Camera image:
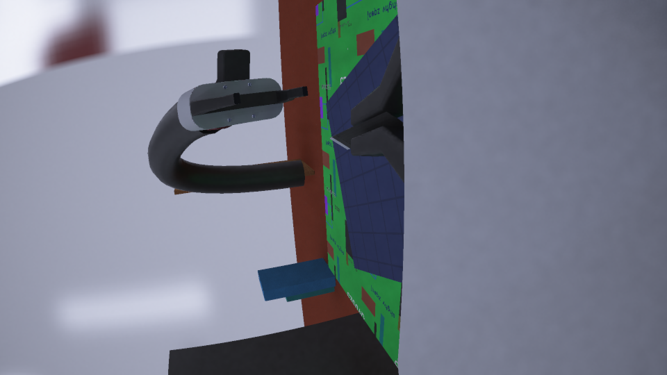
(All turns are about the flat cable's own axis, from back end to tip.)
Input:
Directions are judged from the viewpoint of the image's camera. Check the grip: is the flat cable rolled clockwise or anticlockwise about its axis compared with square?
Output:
Clockwise
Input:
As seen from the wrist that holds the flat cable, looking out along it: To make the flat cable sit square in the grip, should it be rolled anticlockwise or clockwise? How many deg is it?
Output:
Anticlockwise, 29°
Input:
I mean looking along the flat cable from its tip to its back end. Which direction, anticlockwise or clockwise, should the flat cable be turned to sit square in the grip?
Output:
Clockwise
